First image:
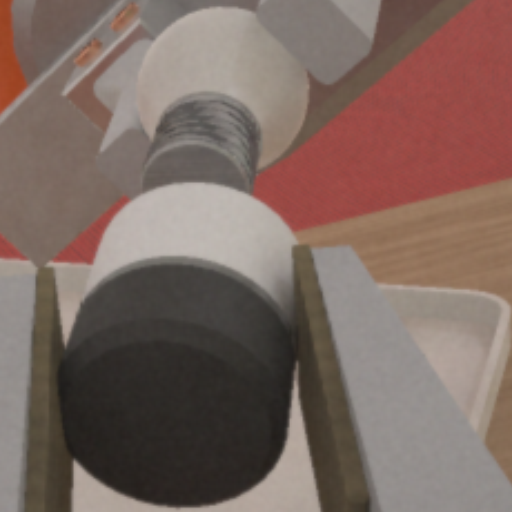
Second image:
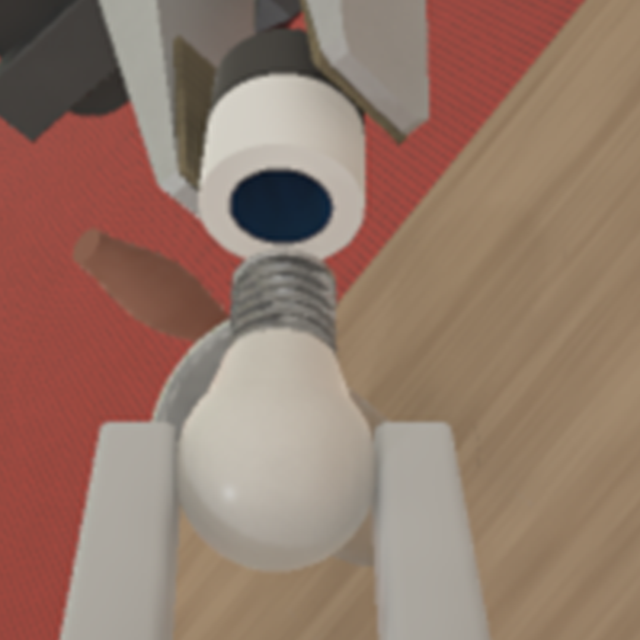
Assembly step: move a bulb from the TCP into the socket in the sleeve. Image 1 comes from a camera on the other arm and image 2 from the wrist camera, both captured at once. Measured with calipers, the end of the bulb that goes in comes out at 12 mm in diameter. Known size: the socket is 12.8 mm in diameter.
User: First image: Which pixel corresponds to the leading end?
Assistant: (194, 191)

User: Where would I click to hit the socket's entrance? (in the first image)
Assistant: (200, 273)

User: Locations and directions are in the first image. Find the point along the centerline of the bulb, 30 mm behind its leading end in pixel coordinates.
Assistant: (227, 75)

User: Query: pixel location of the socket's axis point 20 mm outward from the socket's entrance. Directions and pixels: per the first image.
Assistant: (222, 173)

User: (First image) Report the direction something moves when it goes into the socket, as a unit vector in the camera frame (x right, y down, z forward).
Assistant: [-0.24, 0.53, -0.81]

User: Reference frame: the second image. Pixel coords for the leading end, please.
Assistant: (284, 282)

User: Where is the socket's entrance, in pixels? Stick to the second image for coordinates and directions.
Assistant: (280, 207)

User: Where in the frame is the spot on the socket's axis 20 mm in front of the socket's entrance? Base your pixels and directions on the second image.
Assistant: (272, 331)

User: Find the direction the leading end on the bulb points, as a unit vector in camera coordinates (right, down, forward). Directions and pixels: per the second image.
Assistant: [0.04, -0.73, 0.69]

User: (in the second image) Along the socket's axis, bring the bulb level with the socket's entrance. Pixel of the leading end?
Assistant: (290, 194)

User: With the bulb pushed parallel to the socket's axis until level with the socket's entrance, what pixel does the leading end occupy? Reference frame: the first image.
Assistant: (175, 265)

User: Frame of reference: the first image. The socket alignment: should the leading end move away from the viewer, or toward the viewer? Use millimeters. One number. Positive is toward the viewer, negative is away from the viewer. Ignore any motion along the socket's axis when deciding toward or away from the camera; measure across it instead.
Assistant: 0

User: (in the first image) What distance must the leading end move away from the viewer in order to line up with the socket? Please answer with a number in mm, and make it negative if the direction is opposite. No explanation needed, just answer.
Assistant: 0

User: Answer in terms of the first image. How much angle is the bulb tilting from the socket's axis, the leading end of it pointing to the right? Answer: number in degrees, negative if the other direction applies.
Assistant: -1

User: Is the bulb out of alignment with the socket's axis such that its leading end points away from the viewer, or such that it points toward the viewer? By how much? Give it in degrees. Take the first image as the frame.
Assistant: toward, 1°
